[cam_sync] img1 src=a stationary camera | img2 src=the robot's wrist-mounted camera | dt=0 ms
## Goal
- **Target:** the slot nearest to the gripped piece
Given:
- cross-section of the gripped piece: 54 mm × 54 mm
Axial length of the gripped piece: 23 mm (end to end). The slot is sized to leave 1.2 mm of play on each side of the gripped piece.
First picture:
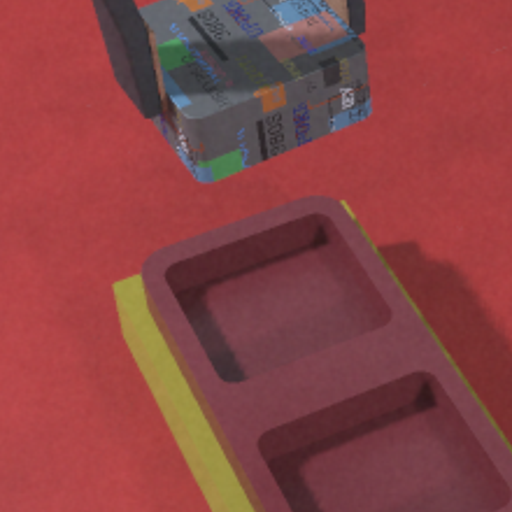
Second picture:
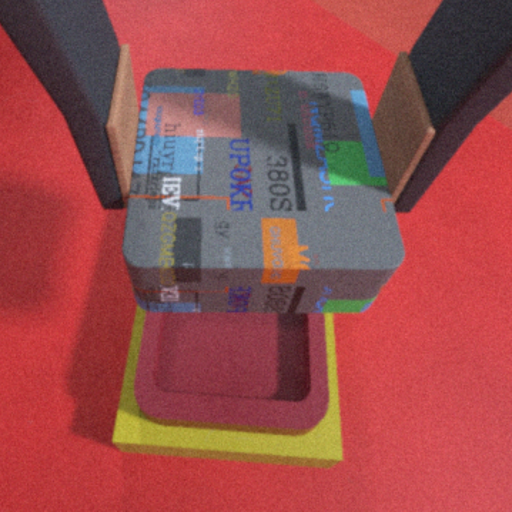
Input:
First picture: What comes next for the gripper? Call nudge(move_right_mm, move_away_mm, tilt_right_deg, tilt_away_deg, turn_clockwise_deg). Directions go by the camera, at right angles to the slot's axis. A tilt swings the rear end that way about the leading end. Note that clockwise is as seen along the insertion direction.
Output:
nudge(0.6, -0.6, 1, 0, 4)

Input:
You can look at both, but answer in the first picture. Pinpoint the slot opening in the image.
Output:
[276, 294]

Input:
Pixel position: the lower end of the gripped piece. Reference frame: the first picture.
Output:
[248, 98]

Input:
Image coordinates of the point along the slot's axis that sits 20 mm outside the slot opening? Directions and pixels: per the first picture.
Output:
[270, 247]

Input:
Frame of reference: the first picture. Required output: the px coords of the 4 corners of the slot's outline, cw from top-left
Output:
[159, 268], [324, 208], [398, 320], [224, 388]

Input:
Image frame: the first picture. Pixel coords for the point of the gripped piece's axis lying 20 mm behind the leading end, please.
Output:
[239, 42]

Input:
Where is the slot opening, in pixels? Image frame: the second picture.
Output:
[235, 317]

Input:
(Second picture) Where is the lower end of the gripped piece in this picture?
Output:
[250, 209]

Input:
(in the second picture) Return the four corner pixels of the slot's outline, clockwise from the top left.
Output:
[171, 247], [306, 257], [311, 403], [150, 390]

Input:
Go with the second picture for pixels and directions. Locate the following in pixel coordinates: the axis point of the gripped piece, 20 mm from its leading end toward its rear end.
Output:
[257, 162]

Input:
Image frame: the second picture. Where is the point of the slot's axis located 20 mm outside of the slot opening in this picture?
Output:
[237, 297]

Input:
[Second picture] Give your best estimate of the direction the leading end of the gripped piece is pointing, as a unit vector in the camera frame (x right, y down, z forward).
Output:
[-0.04, 0.60, 0.80]

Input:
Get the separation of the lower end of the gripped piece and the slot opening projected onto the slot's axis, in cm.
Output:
7.8 cm

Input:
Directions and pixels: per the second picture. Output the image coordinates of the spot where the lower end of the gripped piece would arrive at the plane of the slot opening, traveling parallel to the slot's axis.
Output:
[236, 320]

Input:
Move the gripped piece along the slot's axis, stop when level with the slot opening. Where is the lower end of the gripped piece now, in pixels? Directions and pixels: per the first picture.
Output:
[274, 293]

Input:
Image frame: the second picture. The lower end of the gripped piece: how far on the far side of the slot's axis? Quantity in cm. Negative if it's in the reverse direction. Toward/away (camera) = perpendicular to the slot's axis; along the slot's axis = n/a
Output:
-0.1
